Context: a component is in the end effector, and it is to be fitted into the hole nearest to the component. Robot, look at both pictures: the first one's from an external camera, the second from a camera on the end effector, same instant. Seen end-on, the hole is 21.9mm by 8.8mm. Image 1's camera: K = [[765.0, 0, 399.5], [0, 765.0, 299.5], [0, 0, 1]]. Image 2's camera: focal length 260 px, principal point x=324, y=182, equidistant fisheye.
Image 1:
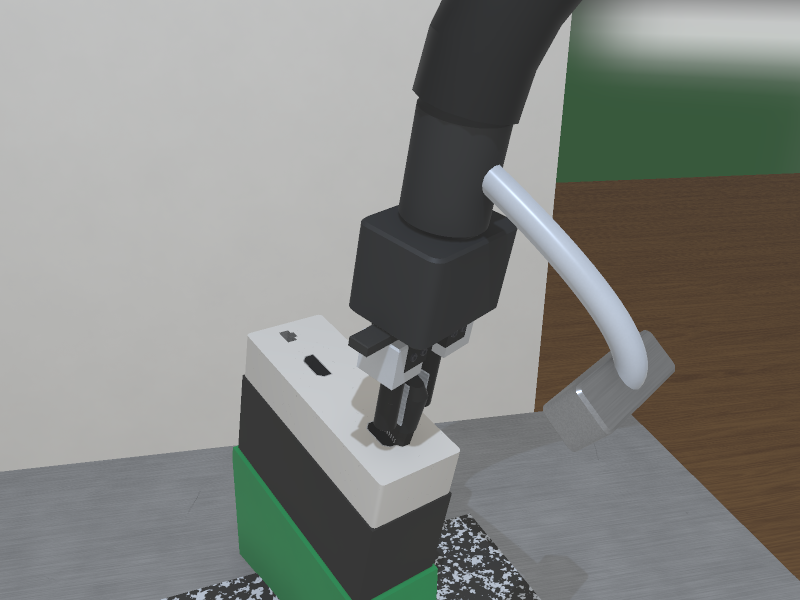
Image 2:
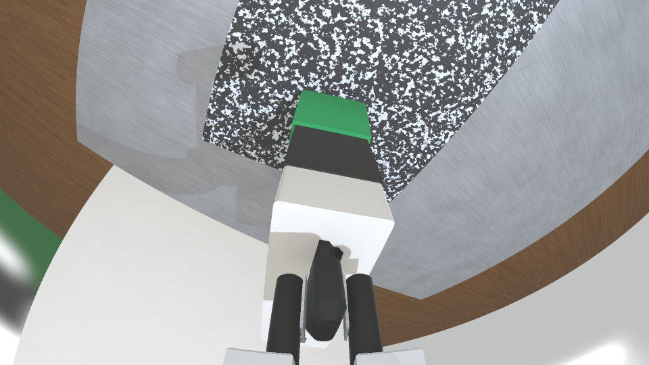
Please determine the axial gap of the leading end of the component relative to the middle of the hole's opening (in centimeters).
0.2
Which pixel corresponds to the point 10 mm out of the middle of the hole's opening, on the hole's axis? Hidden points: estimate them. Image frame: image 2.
x=332, y=275
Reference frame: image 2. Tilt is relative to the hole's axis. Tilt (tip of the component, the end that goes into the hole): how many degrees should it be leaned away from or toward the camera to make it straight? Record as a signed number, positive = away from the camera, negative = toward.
-8°
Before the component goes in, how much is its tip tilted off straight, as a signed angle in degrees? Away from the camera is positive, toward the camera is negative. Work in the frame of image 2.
+8°
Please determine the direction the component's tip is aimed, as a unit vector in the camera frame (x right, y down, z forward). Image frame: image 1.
[-0.23, 0.76, 0.61]
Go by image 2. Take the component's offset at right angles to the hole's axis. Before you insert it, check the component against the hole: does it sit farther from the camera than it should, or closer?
Closer
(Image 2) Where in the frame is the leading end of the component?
x=322, y=257
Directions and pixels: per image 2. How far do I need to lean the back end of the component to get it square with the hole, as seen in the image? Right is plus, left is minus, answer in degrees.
-2°
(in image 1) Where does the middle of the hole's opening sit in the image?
x=380, y=434
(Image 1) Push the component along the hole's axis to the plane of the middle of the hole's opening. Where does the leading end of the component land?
x=393, y=435
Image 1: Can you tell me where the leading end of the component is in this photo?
x=393, y=433
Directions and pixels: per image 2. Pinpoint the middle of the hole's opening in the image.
x=331, y=261
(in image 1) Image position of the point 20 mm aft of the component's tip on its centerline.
x=401, y=409
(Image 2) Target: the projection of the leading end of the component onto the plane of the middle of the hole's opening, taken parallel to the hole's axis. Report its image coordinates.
x=322, y=254
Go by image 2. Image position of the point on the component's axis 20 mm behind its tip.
x=323, y=284
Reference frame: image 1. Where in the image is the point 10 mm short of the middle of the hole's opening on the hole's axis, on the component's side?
x=383, y=421
